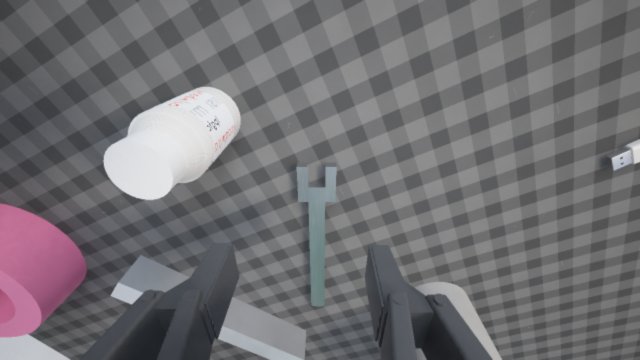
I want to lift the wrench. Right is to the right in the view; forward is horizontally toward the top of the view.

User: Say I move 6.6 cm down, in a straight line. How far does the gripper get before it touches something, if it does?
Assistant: All the way

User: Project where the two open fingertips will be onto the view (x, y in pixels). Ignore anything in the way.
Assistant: (263, 190) and (353, 191)

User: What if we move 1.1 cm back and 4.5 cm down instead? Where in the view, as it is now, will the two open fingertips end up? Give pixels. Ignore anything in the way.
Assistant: (258, 221) and (355, 222)

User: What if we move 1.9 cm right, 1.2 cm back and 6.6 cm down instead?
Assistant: (290, 204) and (378, 204)
